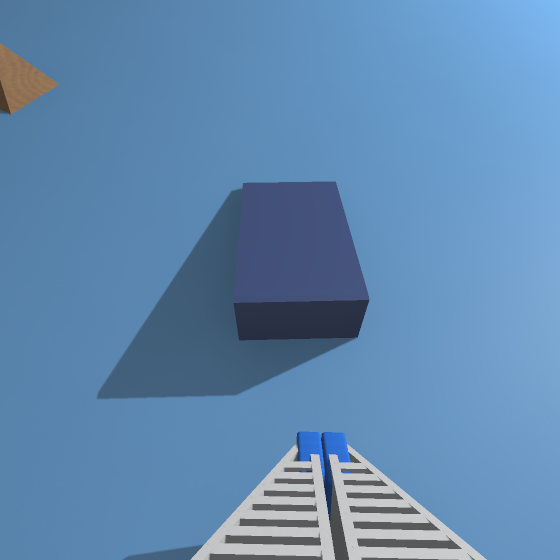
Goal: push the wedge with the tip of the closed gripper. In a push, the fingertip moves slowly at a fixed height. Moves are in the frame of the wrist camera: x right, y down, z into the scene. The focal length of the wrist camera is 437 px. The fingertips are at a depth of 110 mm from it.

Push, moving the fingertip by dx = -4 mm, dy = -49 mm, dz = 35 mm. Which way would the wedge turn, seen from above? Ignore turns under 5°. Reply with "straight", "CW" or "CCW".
straight
